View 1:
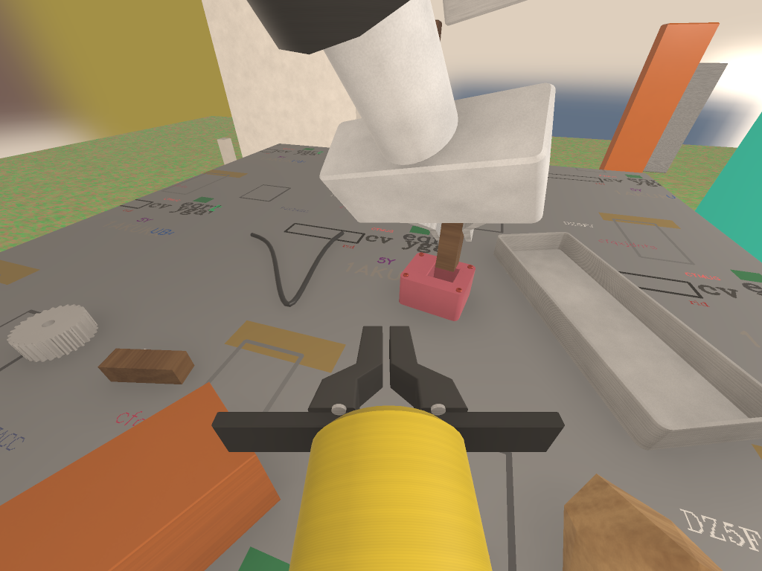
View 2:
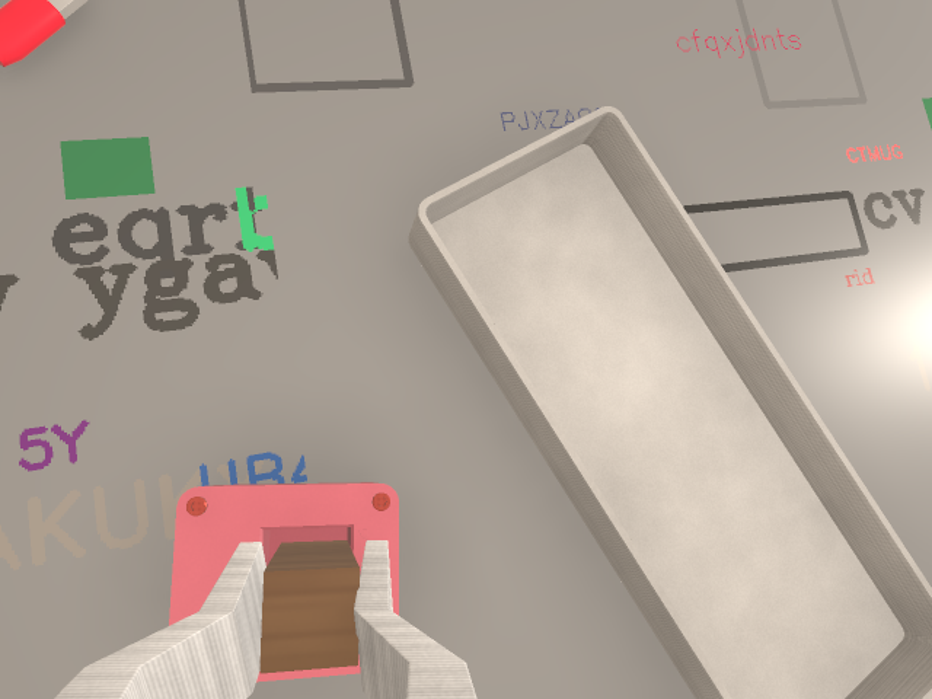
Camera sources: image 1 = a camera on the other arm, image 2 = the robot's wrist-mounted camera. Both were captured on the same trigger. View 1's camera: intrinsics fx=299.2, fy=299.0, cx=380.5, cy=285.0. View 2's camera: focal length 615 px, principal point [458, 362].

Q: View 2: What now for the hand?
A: It's lined up and straight, so push it straight in.
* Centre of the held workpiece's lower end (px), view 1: [447, 265]
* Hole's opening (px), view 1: [443, 271]
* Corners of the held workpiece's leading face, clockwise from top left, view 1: [441, 258], [458, 262], [453, 272], [435, 267]
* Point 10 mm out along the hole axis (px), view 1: [444, 263]
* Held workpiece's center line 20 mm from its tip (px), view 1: [450, 247]
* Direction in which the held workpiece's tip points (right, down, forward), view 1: [-0.01, 0.80, 0.60]
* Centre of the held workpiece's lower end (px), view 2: [313, 574]
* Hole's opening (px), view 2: [306, 573]
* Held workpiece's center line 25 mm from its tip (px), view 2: [312, 590]
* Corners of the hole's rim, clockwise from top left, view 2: [262, 530], [351, 527], [349, 616], [259, 622]
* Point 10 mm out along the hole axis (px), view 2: [305, 579]
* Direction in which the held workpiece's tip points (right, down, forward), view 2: [-0.22, 0.18, 0.96]
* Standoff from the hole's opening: 8.2 mm
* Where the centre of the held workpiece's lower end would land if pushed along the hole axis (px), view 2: [314, 570]
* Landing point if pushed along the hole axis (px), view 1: [445, 272]
